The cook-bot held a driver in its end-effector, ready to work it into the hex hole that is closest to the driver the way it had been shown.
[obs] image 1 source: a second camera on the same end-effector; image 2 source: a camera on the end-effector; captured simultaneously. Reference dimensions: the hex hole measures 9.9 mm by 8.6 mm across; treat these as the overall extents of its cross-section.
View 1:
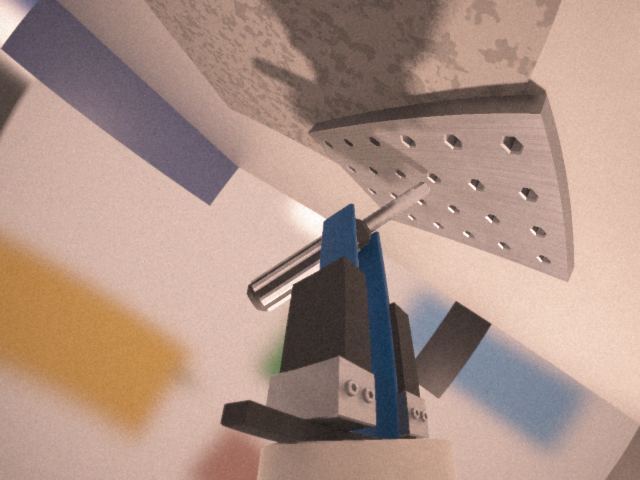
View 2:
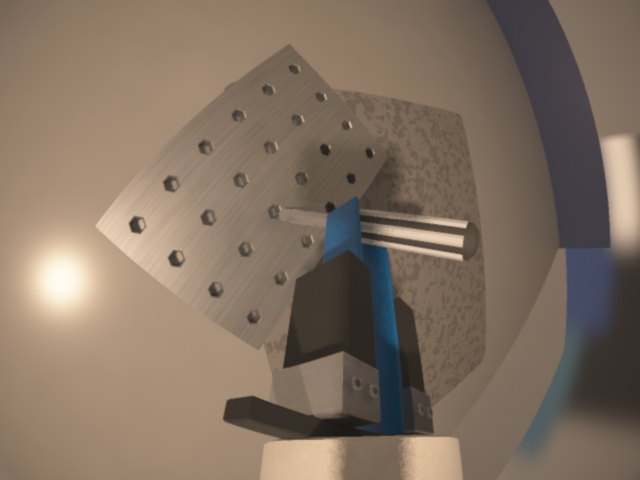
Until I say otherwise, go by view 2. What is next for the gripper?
Tilt the driver's tail end 13° toward the top of the picture and 17° nearer to the camera, pivoting on its tip. Roll it 2° clockwise, as seen from its tail end. Shift the driver 3.1 mm toward the top of the picture and 0.9 mm nearer to the camera. Then guide it straight in.

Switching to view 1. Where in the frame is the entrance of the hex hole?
(433, 178)

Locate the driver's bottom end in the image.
(425, 187)

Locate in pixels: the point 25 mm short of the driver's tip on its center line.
(396, 206)

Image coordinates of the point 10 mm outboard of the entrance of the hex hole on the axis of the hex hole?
(426, 190)

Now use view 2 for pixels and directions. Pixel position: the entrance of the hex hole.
(275, 211)

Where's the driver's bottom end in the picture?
(283, 214)

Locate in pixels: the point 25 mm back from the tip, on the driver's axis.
(310, 218)

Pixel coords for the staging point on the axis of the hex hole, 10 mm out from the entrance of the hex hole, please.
(280, 210)

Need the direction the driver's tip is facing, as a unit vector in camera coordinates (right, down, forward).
[-0.78, -0.14, 0.61]

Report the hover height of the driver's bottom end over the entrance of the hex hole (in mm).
9.9

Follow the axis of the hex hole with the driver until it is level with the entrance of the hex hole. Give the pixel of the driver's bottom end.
(277, 215)

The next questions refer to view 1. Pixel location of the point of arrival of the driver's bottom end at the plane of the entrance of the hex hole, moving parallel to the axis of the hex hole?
(433, 175)
